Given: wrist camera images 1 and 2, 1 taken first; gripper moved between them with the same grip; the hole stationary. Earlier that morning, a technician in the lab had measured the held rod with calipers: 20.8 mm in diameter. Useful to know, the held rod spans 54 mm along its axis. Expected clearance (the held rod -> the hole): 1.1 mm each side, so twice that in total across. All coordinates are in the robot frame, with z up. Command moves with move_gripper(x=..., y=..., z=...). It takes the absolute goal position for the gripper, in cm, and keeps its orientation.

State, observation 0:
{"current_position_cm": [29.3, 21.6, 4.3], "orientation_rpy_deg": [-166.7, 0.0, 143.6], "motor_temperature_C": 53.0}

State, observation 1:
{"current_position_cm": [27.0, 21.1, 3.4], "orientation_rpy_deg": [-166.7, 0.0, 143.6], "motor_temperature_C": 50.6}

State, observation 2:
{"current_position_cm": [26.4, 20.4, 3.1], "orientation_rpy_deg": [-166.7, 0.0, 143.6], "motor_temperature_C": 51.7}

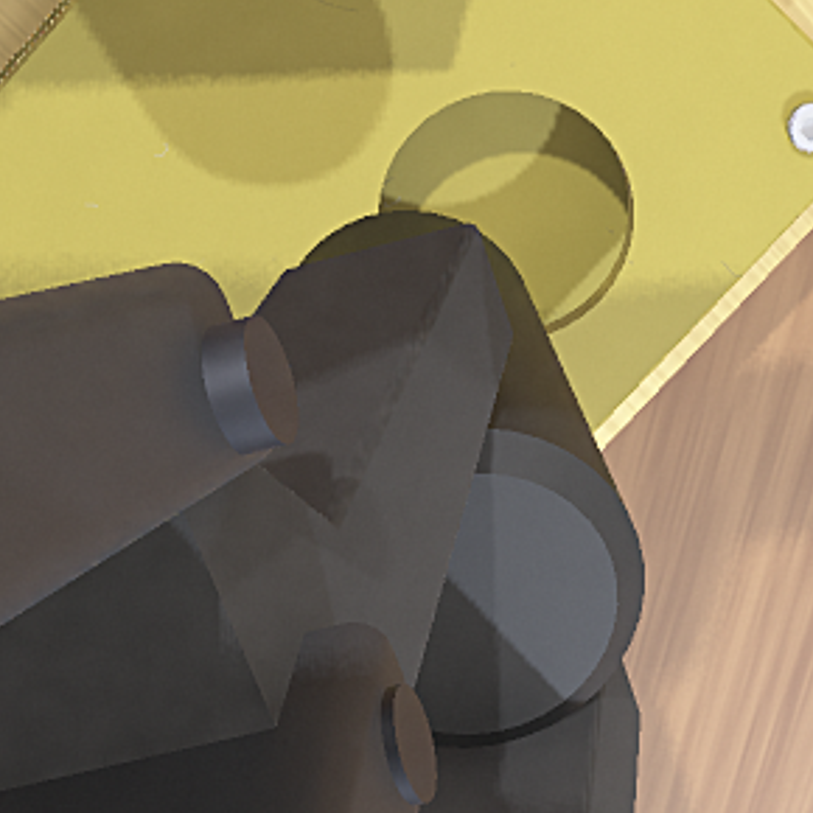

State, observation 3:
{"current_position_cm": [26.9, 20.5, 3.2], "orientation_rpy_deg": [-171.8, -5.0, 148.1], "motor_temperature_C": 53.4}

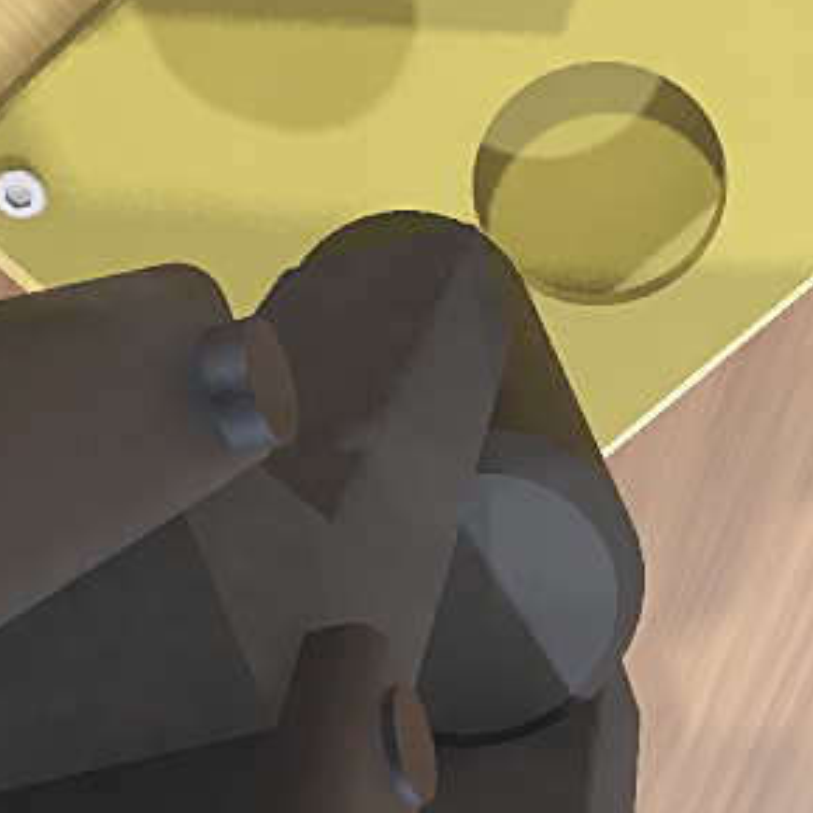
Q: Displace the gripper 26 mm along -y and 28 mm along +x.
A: move_gripper(x=29.7, y=17.9, z=3.2)
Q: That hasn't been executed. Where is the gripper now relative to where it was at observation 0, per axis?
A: [-2.4, -1.1, -1.1]
